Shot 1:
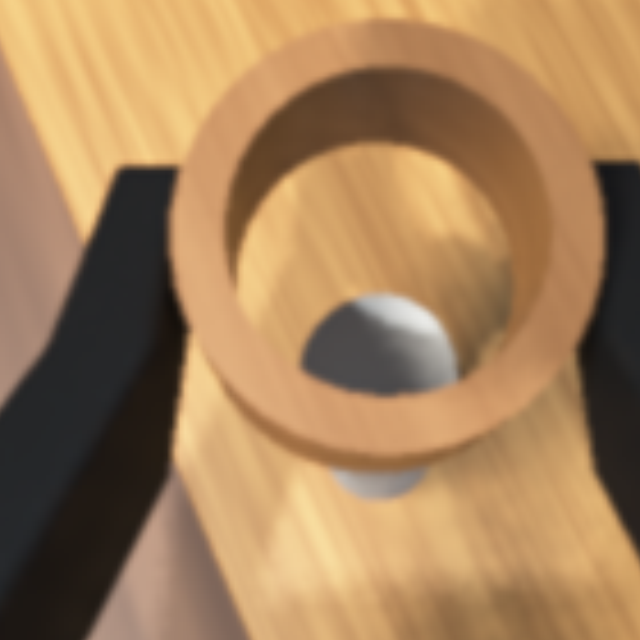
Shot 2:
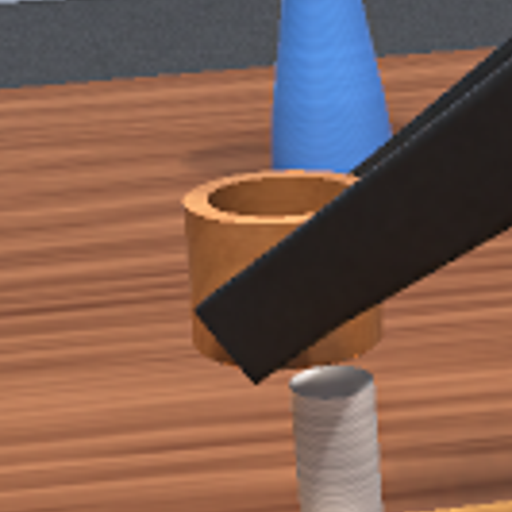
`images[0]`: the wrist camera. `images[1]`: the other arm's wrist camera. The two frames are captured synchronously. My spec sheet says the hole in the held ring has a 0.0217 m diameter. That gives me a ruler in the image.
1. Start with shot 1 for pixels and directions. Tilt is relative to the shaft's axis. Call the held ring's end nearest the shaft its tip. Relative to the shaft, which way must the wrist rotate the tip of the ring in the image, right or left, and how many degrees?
Right, 2 degrees

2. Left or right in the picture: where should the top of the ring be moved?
Left

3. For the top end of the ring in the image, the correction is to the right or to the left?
left

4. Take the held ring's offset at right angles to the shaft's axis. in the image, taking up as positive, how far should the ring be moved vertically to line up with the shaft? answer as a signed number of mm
-6.3 mm

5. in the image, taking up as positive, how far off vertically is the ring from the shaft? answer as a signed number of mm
+6.3 mm

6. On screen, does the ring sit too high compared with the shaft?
Yes
